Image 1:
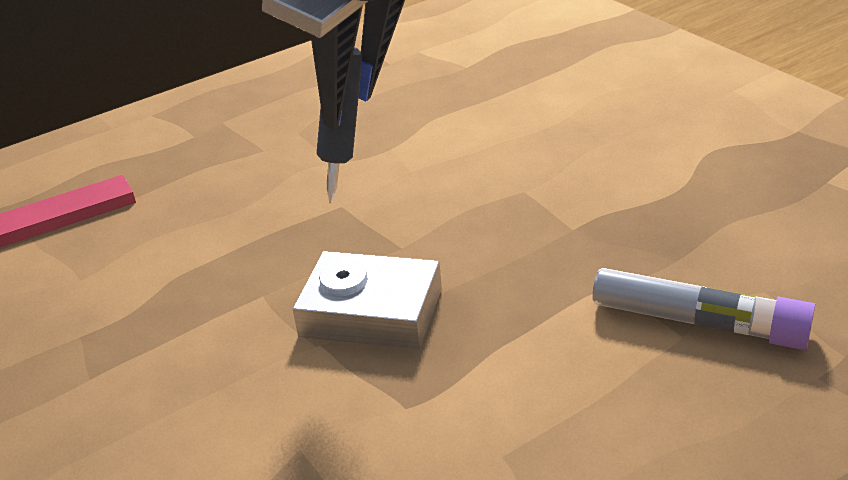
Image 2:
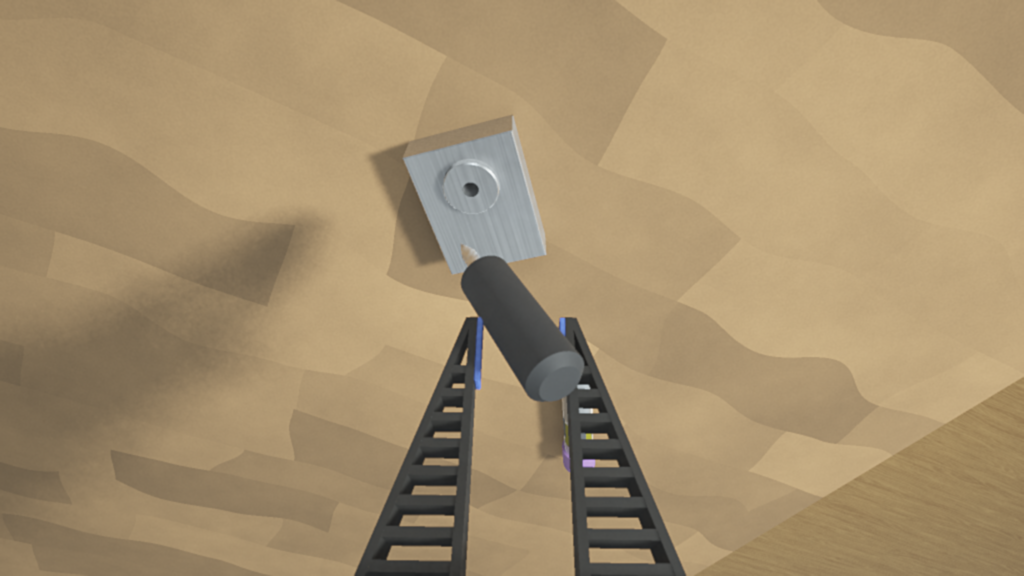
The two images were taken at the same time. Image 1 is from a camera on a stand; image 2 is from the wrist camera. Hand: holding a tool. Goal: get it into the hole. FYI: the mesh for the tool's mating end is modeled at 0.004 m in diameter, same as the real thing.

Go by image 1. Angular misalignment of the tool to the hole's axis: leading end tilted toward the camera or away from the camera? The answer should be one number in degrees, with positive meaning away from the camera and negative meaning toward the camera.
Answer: -21
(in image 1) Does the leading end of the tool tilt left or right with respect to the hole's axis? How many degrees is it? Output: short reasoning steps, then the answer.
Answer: Leading end at (330, 203)
20 mm back along its center line: (335, 148)
If it were straight, that would be at (322, 155)
The difference has a component of 13.9 px right
At about 2.85 px/mm, that's 13.9 / 2.85 = 4.9 mm
Its tail end leans asin(4.9 / 20) = 14° that way, so its leading end points left
=> Left, 14°
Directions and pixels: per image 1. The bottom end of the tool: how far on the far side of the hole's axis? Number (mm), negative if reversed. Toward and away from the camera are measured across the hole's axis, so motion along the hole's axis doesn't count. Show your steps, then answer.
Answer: Image 1: leading end at (330, 203), hole at (342, 274)
Image 2: leading end at (461, 244), hole at (470, 189)
Let g be the gap along the axis, d the offset away from image 1's camera, and s the offset to the right in image 1
s ≈ -0.5 mm
In image 1 it looks 26.0 mm out along the axis: 0.8 g + 0.6 d = 26.0
In image 2 it looks 14.7 mm out along the axis: 0.47 g - 0.67 d + 0.58 s = 14.7
Solving: g = 32.3 mm, d = 0.3 mm
=> +0.3
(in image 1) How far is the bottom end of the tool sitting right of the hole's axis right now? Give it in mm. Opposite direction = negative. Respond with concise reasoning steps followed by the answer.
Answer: Leading end at (330, 203), hole at (342, 274)
Gap along the axis ≈ 32.3 mm
Pushed straight in, it lands at (341, 274)
Its miss has a component of 1.3 px left
Scale that way ≈ 2.66 px/mm
Offset = 1.3 / 2.66 = 0.5 mm
=> -0.5
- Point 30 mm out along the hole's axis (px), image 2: (462, 241)
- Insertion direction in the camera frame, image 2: [0.01, -0.62, 0.79]
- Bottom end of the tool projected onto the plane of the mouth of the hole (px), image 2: (470, 188)
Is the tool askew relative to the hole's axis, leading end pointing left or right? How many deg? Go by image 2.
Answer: Left, 24°
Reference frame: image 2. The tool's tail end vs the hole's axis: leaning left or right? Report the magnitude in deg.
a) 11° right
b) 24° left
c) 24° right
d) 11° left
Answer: c
